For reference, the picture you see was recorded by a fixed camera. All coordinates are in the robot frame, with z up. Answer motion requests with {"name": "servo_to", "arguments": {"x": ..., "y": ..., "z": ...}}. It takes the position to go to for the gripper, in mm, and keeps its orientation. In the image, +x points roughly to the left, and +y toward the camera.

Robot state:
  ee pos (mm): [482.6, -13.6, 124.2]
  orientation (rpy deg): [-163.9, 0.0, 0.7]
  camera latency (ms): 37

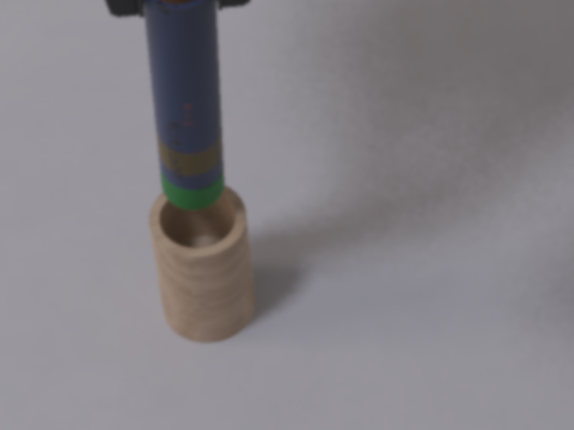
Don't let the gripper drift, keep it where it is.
{"name": "servo_to", "arguments": {"x": 482.6, "y": -13.6, "z": 124.2}}
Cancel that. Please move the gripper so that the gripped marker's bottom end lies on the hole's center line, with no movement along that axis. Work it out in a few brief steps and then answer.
Now at [482.6, -13.6, 124.2]
Move by [-0.2, 4.3, 0.0]
x: 482.6 - 0.2 = 482.4
y: -13.6 + 4.3 = -9.3
z: 124.2 + 0.0 = 124.2
=> {"name": "servo_to", "arguments": {"x": 482.4, "y": -9.3, "z": 124.2}}
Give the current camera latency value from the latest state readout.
37 ms
